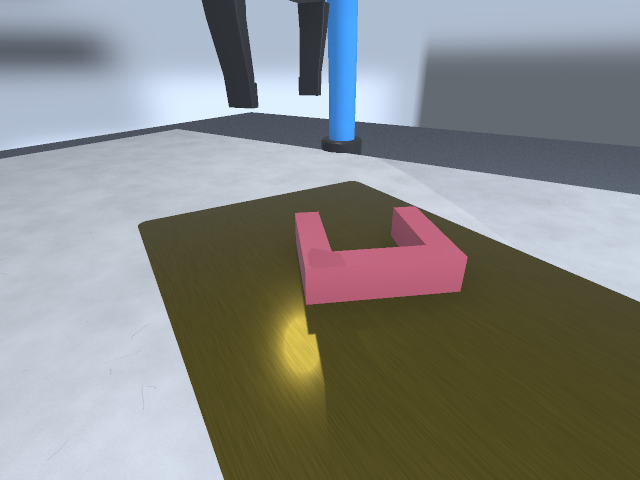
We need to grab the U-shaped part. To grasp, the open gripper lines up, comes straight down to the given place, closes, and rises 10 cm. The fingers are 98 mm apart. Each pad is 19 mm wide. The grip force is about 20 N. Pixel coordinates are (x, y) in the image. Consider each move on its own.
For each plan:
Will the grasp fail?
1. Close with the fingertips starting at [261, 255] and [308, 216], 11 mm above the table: Yes
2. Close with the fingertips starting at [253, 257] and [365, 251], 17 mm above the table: No
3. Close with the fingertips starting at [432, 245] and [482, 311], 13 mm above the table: Yes
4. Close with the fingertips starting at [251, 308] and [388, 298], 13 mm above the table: Yes
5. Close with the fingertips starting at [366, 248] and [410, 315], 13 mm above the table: No
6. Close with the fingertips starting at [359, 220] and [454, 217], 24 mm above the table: No
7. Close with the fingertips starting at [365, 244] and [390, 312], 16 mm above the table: No
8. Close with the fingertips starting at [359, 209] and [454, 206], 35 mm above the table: Yes
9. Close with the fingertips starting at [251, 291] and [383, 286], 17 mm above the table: Yes
